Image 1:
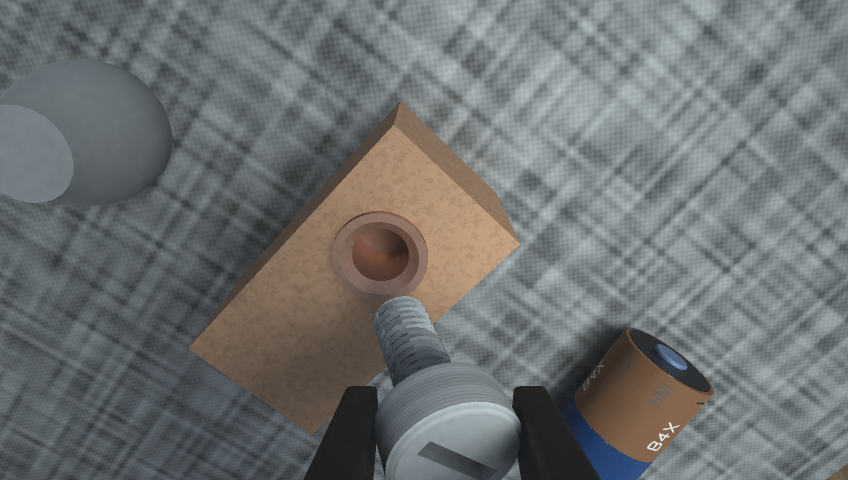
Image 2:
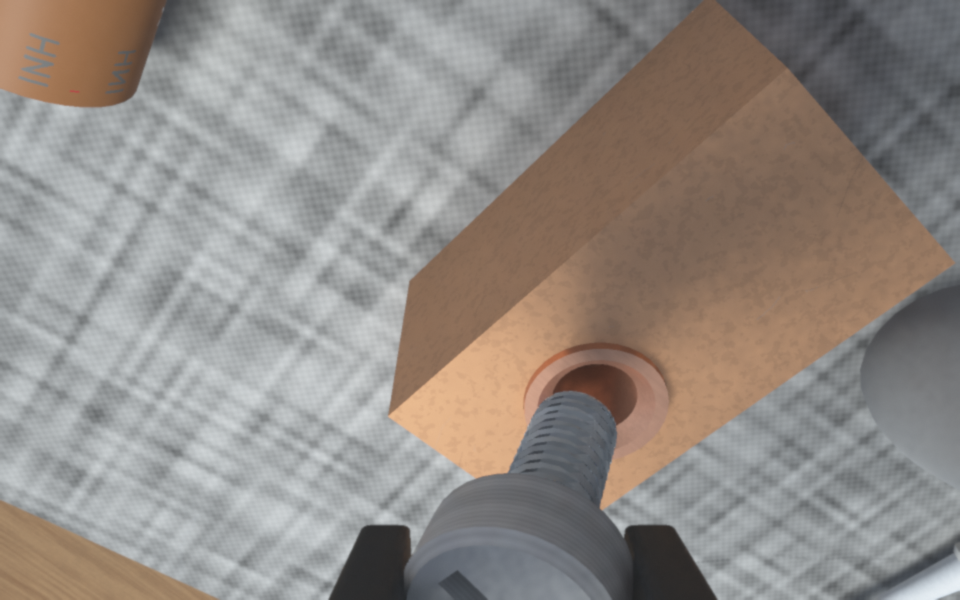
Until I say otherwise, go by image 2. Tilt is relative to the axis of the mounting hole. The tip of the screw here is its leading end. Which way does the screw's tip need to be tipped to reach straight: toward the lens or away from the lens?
Toward the lens, by 11°.

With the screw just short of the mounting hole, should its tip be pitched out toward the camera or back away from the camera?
Out toward the camera

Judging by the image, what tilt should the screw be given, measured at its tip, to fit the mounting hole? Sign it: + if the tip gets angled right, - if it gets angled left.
-14°

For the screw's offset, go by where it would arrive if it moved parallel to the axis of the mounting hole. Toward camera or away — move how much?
7.1 mm away from the camera.

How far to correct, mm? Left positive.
-2.9 mm
